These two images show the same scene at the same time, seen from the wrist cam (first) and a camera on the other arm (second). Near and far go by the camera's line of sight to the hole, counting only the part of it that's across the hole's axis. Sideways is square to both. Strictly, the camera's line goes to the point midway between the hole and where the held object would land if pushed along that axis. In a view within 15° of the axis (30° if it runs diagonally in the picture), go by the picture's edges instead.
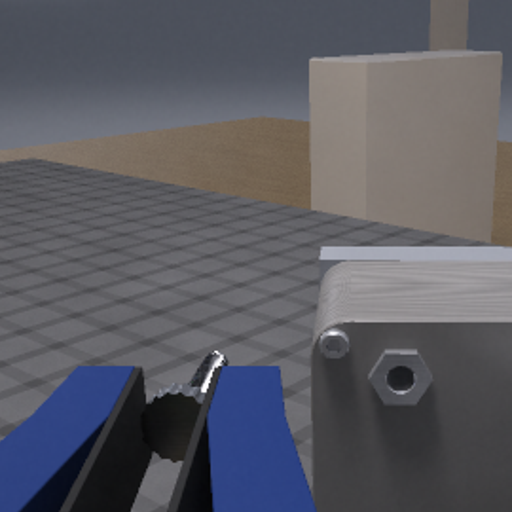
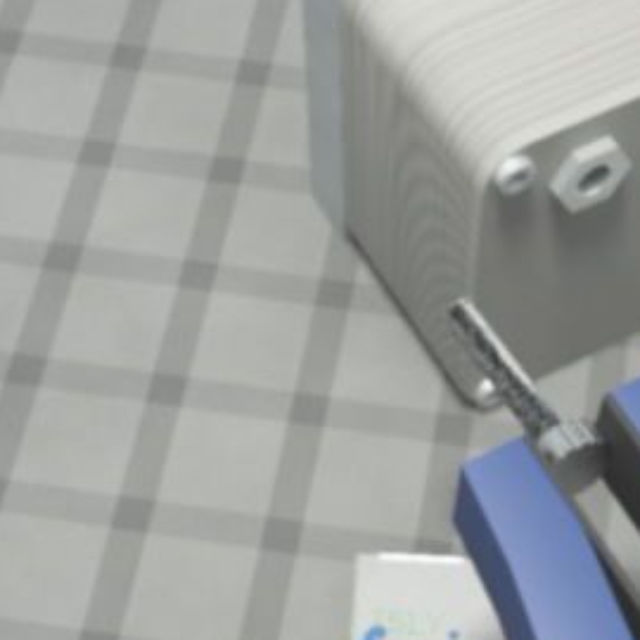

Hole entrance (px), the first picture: (400, 379)
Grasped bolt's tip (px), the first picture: (216, 363)
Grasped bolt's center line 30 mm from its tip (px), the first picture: (181, 420)
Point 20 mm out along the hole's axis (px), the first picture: (405, 421)
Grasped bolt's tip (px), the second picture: (458, 310)
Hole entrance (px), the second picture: (594, 180)
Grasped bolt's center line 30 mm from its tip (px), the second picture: (565, 456)
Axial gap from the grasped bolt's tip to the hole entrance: 19.2 mm
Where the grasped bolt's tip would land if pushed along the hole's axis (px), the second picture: (393, 218)
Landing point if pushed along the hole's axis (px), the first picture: (231, 328)
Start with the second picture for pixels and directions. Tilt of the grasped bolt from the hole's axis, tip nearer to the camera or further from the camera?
Further
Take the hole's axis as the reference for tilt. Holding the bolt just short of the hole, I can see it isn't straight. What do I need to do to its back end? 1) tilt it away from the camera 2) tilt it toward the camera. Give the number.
1
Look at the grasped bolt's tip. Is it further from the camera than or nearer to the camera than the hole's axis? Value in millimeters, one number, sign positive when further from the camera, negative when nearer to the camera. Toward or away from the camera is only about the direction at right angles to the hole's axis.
-27.1
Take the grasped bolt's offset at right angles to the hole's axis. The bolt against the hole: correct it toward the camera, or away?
away
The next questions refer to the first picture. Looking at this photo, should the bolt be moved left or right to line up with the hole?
It should be moved right.
